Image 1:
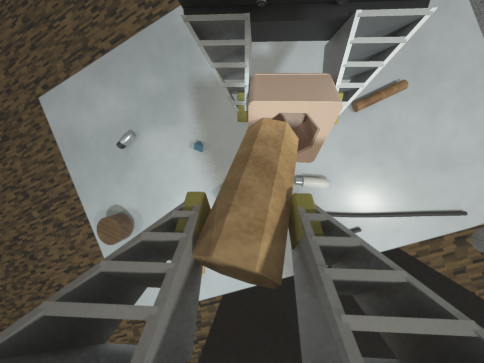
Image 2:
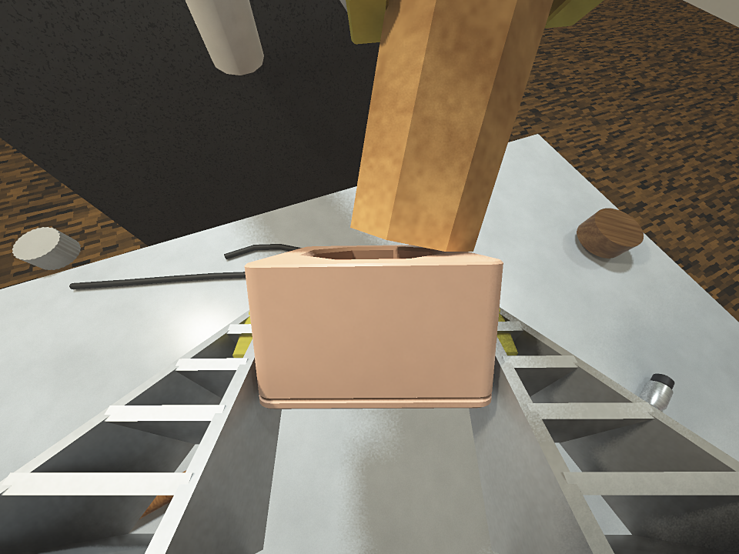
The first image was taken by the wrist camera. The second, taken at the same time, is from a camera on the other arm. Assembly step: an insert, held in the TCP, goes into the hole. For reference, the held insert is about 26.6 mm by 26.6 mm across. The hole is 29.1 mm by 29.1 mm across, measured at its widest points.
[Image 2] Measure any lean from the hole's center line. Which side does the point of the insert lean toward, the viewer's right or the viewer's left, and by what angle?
The viewer's left, 12°
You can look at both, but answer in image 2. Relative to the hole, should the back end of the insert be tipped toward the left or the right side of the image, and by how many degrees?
Toward the left side, 12 degrees
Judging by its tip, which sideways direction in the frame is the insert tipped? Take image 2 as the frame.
Left
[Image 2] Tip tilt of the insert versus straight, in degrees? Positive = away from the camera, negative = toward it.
+6°
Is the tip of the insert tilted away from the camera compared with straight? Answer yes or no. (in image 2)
yes
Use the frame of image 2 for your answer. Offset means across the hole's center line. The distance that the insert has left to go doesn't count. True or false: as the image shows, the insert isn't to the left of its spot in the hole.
True
